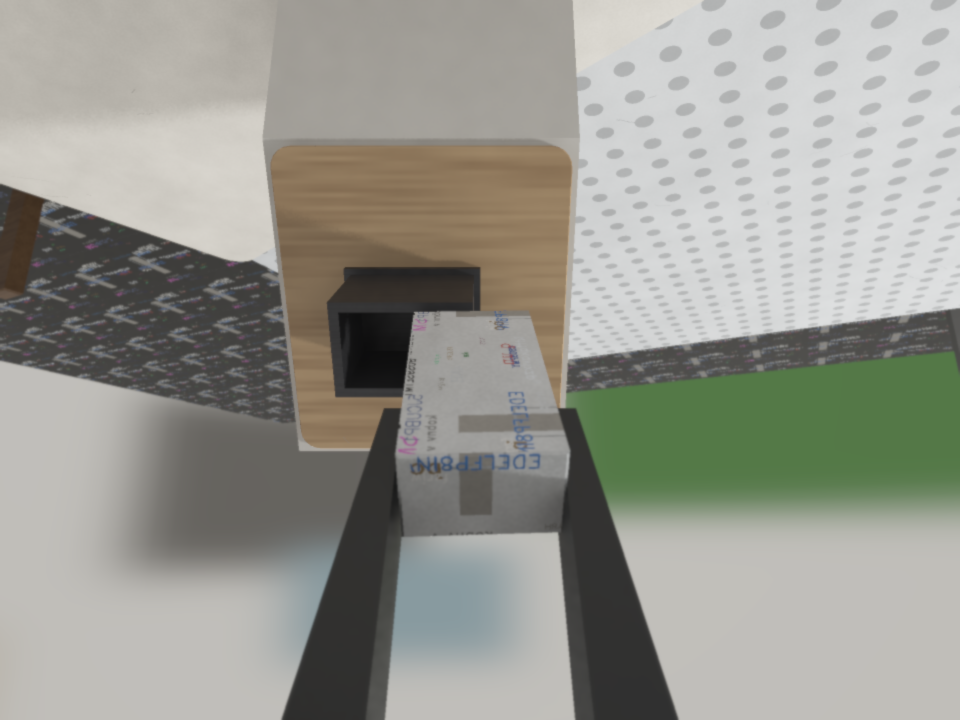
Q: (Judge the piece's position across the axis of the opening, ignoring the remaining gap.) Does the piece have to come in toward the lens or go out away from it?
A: out
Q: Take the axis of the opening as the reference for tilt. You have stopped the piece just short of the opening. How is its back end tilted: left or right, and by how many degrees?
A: Right, 4°
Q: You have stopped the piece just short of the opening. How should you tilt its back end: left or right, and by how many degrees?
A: Left, 4°
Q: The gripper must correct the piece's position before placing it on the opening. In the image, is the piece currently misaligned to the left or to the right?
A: To the right
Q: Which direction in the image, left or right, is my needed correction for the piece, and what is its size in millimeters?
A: Left, 17 mm
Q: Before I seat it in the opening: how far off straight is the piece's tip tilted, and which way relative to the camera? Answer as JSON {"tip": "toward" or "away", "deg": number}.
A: {"tip": "toward", "deg": 6}
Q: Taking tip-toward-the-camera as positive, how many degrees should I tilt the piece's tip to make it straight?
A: -6 degrees
